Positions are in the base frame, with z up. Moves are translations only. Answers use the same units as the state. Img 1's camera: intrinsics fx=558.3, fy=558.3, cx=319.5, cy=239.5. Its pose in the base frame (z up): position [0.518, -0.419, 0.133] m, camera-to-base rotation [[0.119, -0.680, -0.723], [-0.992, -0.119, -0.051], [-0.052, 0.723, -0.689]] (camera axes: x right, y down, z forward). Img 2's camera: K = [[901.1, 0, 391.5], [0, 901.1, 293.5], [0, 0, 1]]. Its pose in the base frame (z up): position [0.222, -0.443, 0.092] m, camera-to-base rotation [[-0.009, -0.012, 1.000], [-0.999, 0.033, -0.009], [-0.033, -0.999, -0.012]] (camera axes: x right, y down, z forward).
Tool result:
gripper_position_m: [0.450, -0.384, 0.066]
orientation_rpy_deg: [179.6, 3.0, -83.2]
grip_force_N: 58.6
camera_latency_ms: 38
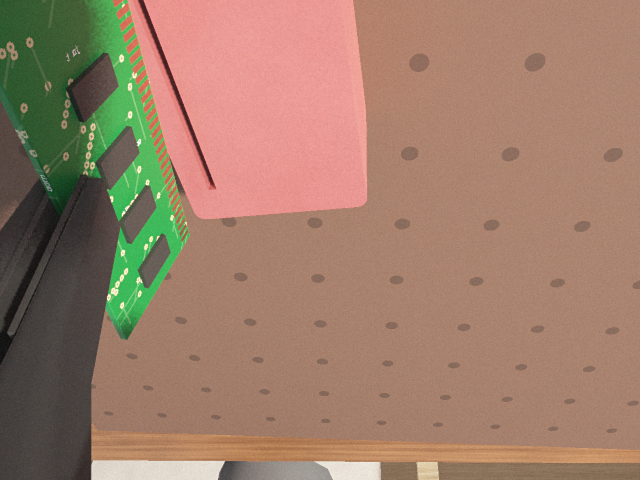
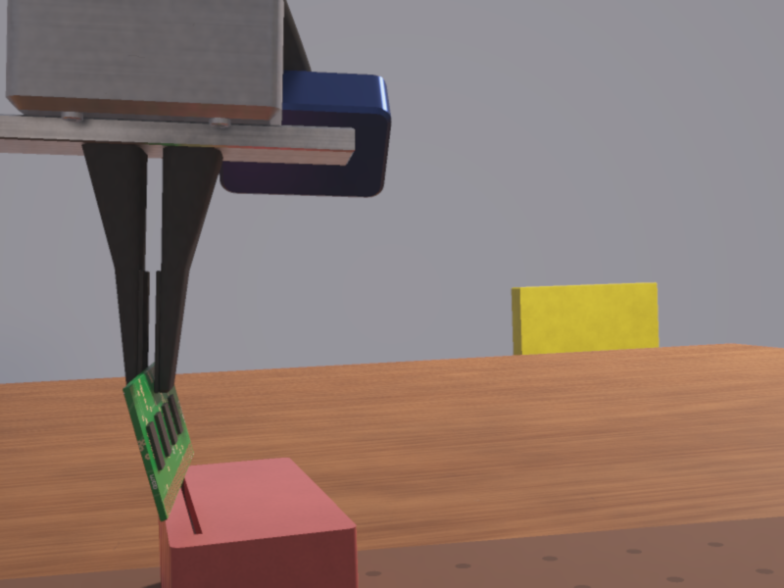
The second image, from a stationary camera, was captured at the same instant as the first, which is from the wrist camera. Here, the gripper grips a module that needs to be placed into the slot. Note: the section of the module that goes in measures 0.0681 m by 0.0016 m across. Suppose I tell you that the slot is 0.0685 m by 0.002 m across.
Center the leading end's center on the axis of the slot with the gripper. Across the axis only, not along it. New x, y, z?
[0.459, -0.384, 0.066]
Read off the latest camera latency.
38 ms
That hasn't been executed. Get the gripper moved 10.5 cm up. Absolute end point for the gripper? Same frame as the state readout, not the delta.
[0.450, -0.384, 0.171]
